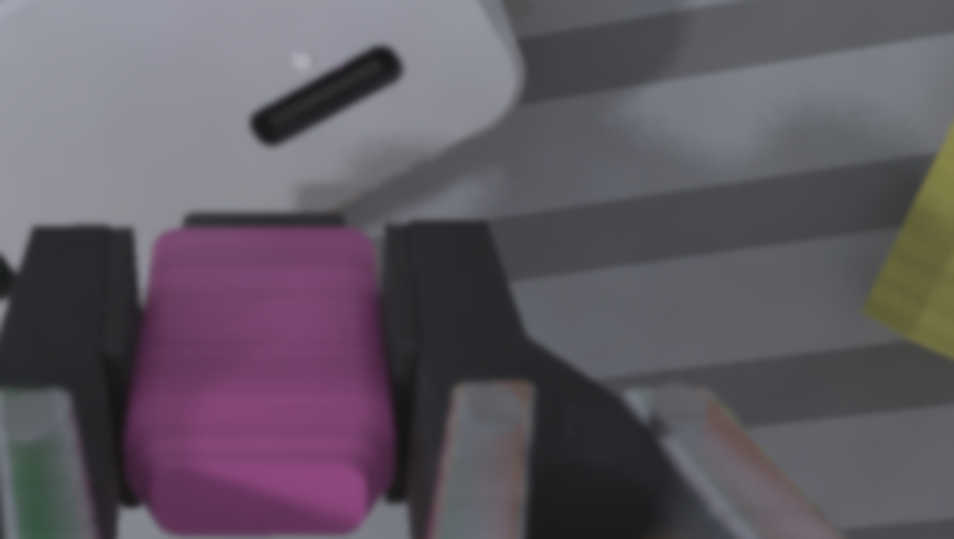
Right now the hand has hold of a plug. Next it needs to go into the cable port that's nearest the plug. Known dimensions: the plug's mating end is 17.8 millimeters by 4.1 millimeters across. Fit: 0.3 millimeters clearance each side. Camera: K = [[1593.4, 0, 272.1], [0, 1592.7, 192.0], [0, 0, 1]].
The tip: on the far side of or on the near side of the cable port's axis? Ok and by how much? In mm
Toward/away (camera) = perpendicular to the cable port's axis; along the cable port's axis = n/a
9.7 mm to the far side
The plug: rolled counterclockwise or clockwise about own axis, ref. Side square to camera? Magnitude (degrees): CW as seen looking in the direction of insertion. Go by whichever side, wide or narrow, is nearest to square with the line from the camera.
1.5° counterclockwise
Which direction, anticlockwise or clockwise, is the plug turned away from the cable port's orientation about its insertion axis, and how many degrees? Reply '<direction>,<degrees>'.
clockwise,30.5
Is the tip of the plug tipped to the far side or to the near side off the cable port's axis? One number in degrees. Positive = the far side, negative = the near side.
-0.9
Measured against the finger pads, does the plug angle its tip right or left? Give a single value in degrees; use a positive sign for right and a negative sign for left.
1.0
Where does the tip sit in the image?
(263, 227)
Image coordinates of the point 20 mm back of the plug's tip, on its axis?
(261, 327)
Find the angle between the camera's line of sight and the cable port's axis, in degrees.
24.0
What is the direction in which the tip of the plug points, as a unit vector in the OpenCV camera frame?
[0.00, -0.47, 0.88]
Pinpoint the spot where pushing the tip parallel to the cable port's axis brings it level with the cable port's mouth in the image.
(264, 175)
